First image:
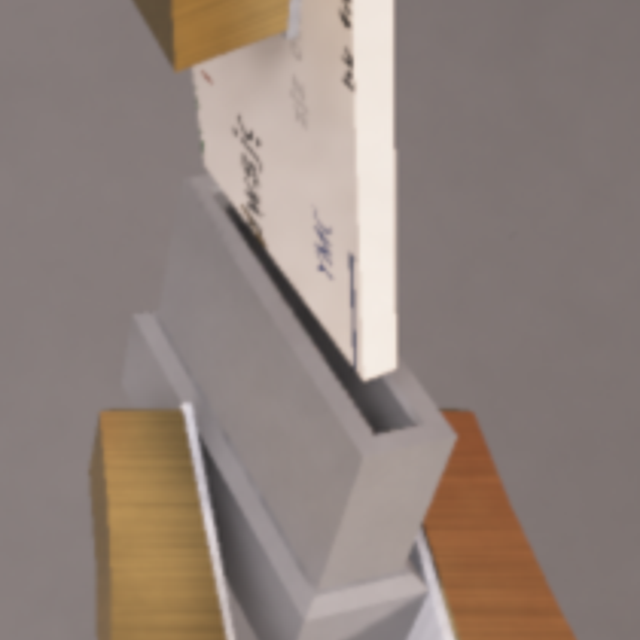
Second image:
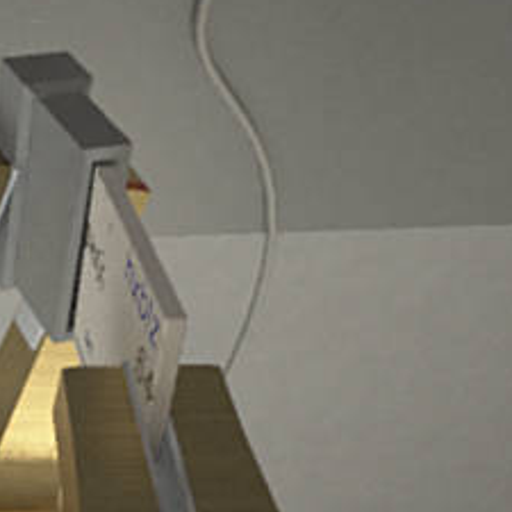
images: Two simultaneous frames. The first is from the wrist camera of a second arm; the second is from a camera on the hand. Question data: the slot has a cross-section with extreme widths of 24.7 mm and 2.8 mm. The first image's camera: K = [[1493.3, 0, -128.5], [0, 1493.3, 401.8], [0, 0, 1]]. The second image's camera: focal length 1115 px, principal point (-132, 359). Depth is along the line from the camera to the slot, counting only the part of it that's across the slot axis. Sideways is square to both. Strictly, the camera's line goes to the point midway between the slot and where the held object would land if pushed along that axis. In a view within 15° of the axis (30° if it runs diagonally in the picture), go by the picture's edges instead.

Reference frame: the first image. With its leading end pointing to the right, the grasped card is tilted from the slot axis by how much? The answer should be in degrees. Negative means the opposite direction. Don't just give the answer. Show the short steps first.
Leading end at (292, 260)
10 mm back along its center line: (283, 144)
If it were straight, that would be at (323, 139)
The difference has a component of 37.2 px to the left
At about 16.52 px/mm, that's 37.2 / 16.52 = 2.3 mm
Its back end leans asin(2.3 / 10) = 13° that way, so its leading end points to the right
Final answer: 13

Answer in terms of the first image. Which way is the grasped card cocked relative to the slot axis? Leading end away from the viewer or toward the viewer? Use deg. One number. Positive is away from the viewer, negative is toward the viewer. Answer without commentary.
5

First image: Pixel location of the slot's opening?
(307, 296)

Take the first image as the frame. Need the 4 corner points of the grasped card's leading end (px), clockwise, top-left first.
(204, 167), (231, 157), (395, 370), (363, 382)

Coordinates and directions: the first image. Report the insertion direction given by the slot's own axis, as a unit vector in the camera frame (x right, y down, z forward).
[0.01, 0.68, 0.73]

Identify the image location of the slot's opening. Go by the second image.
(91, 249)

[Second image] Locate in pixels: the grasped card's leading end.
(92, 256)

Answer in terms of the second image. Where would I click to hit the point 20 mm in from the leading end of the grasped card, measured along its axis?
(129, 352)

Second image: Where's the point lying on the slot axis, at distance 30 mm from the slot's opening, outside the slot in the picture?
(211, 405)

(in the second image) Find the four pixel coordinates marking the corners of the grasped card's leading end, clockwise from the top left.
(95, 166), (113, 165), (88, 338), (72, 338)

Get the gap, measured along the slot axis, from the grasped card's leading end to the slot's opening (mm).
2.7

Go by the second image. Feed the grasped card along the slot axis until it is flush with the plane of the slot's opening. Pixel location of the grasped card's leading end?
(82, 244)

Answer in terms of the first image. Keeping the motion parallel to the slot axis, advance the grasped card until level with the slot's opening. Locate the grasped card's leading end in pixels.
(284, 290)

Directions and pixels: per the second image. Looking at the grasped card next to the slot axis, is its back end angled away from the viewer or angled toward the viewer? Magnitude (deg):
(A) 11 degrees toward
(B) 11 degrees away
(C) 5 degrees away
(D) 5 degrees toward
A

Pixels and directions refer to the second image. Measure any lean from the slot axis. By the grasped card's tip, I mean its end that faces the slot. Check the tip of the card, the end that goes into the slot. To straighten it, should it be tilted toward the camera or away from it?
Toward the camera

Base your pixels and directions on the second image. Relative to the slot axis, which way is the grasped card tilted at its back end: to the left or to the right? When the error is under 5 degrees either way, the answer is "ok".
Left
